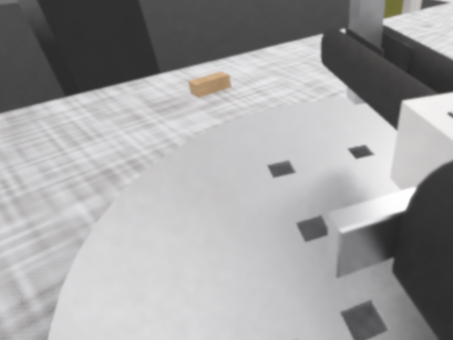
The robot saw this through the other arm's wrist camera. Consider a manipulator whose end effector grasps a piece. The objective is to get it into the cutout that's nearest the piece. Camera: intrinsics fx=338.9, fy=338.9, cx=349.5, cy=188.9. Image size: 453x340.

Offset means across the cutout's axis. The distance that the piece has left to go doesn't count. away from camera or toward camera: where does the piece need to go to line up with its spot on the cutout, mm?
toward camera, 4.1 mm

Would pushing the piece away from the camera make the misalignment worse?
Yes

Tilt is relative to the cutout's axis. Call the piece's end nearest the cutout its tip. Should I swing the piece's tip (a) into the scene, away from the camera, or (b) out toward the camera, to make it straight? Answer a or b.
a

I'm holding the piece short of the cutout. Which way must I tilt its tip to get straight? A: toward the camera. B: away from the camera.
B

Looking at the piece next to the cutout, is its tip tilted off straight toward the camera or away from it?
Its tip is tilted off toward the camera.

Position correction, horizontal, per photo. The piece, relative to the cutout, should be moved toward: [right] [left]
Right

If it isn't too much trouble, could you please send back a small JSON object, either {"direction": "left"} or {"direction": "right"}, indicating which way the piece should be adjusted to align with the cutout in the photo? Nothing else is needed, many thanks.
{"direction": "right"}
